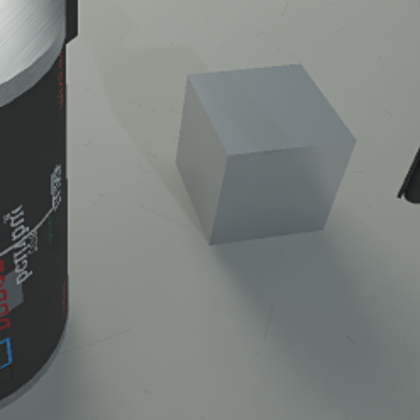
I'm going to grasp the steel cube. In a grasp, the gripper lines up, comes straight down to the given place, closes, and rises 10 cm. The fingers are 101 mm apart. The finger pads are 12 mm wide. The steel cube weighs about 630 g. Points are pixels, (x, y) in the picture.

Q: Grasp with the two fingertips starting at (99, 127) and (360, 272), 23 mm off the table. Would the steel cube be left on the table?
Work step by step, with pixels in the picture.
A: Way in: clear.
The fingers overlap it by 20 mm from their tips.
They meet a corner or a slope.
That's too steep for friction to hold.
Answer: Yes.
